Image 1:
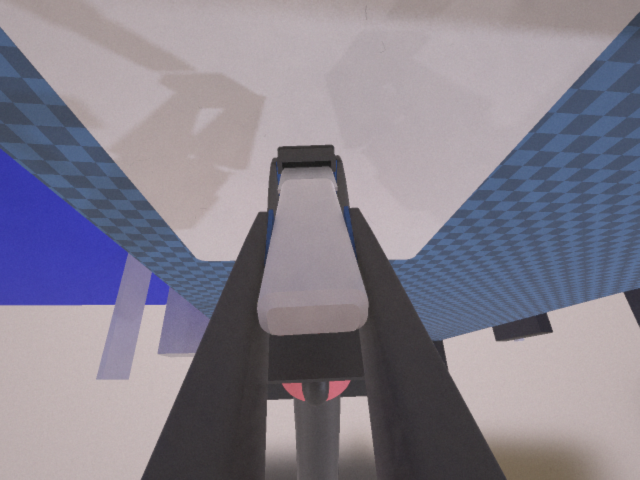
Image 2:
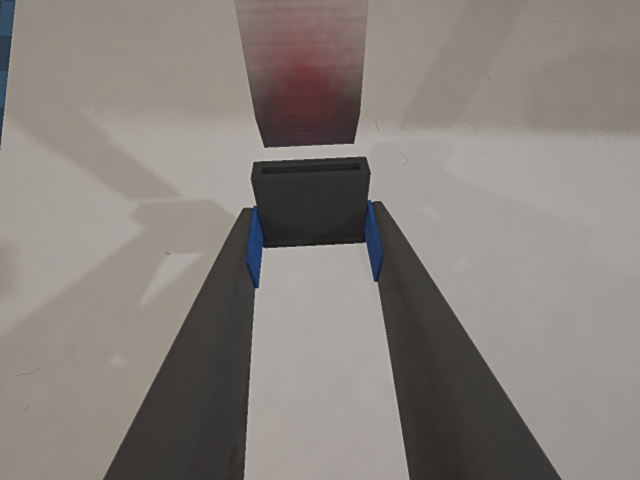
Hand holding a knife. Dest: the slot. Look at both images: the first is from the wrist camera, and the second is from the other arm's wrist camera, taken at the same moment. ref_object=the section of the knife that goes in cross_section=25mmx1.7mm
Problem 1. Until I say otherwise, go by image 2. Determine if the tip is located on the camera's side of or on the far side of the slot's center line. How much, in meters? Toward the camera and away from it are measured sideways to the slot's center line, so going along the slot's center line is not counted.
0.0000 m
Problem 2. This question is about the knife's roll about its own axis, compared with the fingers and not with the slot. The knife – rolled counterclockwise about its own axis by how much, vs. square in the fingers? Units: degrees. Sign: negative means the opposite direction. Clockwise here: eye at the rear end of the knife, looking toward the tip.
0
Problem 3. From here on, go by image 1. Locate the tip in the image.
[306, 168]
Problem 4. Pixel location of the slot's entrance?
[306, 165]
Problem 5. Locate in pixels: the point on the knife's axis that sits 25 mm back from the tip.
[307, 181]
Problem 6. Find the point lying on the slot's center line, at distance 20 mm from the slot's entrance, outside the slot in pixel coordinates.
[307, 174]
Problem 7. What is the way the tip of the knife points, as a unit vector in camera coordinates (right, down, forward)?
[-0.05, -0.46, 0.89]
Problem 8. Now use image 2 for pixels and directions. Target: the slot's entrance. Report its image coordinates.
[310, 167]
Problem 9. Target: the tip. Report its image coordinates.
[309, 145]
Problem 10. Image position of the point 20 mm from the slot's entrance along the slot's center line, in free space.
[306, 91]
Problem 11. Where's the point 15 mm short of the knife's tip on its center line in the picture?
[306, 83]
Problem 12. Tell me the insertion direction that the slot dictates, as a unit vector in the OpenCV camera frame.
[0.02, 0.69, 0.73]
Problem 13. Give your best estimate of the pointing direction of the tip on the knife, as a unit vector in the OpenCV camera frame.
[0.02, 0.69, 0.73]
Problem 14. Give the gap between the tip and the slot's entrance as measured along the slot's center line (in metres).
0.0068
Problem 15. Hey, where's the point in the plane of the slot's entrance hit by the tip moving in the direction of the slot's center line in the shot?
[310, 167]
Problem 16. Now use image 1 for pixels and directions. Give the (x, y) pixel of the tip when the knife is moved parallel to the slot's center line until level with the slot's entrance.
[306, 165]
